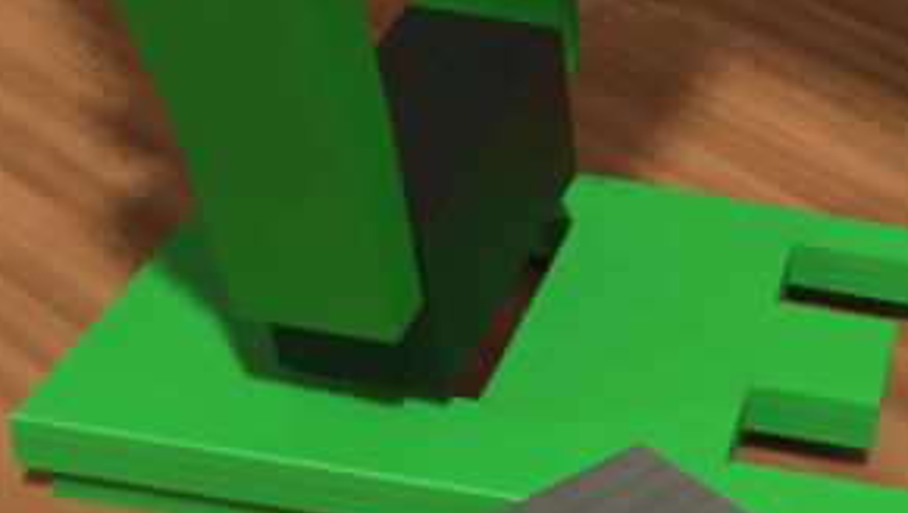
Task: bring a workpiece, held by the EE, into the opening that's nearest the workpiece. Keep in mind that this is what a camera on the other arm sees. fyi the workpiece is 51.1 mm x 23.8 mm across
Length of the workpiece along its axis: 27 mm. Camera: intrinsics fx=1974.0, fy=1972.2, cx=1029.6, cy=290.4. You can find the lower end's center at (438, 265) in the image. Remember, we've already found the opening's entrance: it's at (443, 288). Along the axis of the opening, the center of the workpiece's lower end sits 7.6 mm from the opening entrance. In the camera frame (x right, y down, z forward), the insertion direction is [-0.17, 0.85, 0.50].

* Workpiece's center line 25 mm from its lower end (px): (414, 125)
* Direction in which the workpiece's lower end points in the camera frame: [-0.06, 0.76, 0.64]
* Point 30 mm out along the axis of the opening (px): (447, 108)
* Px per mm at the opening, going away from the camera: 3.5
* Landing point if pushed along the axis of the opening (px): (437, 310)
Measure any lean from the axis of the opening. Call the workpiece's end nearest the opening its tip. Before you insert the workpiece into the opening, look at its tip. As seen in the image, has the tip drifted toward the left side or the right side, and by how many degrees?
The right side, 8.1 degrees
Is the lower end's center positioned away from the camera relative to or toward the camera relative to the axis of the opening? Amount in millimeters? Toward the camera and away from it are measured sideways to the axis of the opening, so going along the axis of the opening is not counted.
Toward, 6.1 mm
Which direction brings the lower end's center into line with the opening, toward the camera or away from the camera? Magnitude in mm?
Away, 6.1 mm
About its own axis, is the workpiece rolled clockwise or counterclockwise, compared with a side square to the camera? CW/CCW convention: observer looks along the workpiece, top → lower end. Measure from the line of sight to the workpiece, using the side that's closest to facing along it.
Clockwise
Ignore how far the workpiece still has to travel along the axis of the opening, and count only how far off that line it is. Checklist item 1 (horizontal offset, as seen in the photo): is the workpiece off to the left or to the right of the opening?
Left
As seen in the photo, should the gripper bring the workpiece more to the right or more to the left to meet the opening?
It should bring it more to the right.
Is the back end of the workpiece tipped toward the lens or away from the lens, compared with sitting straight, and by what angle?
Toward the lens, 8.2°
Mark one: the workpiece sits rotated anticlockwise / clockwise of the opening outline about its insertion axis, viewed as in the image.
clockwise
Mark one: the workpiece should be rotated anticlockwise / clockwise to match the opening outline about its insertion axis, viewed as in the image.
anticlockwise
